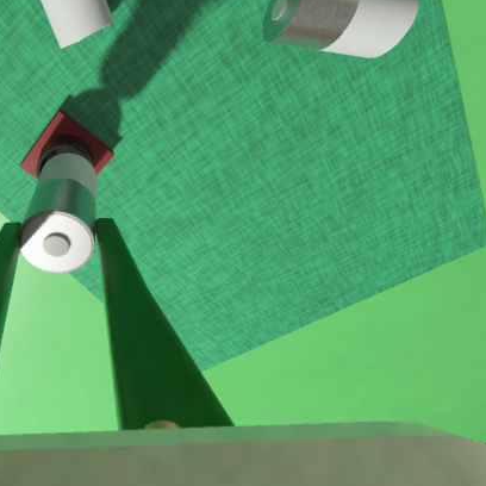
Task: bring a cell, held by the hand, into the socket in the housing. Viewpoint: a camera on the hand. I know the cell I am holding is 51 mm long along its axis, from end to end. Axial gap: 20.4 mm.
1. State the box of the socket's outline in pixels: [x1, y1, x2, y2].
[39, 147, 91, 196]
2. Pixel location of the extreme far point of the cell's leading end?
(67, 204)
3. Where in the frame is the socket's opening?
(65, 172)
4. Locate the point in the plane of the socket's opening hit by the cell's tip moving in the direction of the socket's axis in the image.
(69, 163)
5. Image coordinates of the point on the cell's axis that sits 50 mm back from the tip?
(56, 244)
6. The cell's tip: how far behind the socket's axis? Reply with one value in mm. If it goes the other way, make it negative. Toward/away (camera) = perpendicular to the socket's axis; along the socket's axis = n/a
-5.0
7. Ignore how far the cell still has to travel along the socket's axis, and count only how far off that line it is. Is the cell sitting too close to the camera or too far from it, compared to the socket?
Too close
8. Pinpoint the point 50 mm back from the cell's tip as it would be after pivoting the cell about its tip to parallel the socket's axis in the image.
(65, 240)
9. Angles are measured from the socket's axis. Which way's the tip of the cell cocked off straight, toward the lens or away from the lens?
Toward
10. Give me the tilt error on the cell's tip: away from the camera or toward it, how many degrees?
Toward the camera, 2.1°
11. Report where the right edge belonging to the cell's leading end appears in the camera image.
(96, 182)
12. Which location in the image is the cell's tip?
(68, 179)
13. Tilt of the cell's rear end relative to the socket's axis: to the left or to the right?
Left
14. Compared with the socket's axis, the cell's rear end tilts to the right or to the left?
Left
